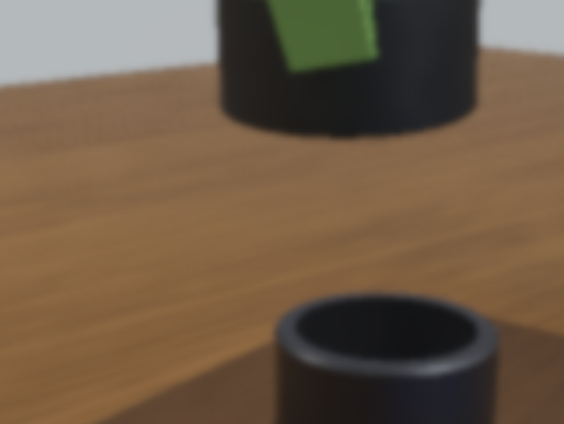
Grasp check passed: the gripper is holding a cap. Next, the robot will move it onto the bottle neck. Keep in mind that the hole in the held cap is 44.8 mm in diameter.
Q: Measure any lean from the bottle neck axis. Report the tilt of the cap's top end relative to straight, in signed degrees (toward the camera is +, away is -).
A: +5.5°
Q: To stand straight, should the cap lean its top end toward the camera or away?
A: away
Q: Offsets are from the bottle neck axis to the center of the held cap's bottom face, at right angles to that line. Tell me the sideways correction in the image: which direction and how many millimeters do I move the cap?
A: Right, 8 mm
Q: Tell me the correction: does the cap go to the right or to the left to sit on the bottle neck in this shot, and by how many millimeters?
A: To the right, 8 millimeters
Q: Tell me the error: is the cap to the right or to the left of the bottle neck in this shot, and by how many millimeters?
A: To the left, 8 millimeters
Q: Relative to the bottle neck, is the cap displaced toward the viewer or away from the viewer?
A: Away from the viewer
